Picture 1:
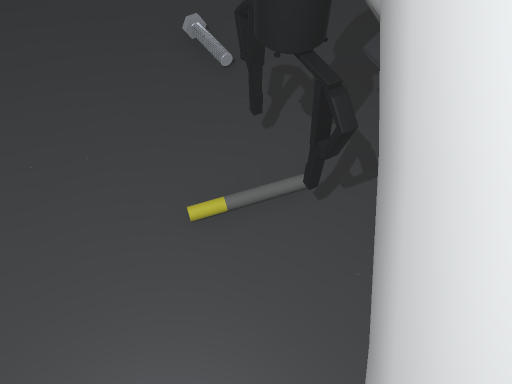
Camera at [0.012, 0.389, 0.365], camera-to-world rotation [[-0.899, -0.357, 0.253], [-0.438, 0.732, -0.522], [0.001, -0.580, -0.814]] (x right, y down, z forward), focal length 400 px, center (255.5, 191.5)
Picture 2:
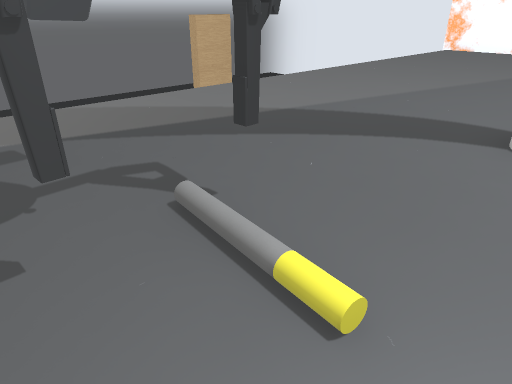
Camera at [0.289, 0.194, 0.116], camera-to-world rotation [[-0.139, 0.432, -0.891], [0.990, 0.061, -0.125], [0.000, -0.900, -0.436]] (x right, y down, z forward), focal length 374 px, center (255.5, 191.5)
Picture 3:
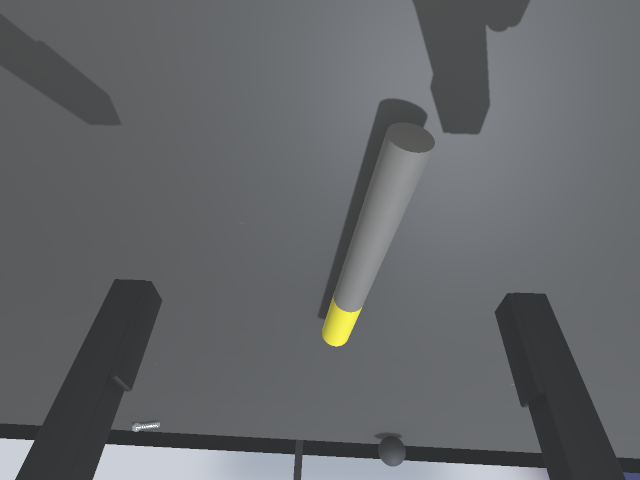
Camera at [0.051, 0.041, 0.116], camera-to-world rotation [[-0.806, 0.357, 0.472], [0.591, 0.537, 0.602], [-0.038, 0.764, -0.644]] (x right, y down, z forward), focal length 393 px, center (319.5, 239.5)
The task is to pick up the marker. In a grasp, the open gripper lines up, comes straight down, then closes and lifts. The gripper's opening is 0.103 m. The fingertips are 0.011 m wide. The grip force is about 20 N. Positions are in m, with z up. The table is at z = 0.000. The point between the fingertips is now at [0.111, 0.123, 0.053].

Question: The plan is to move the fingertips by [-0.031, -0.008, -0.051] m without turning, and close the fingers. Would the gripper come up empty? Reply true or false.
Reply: false

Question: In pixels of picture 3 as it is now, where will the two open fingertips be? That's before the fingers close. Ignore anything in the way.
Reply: [239, 125] and [548, 132]

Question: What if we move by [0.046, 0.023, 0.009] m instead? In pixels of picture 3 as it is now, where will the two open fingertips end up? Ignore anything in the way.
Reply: [127, 375] and [399, 386]

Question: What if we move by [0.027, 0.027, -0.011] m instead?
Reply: [182, 317] and [444, 327]

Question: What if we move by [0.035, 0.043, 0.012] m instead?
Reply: [185, 393] and [449, 404]
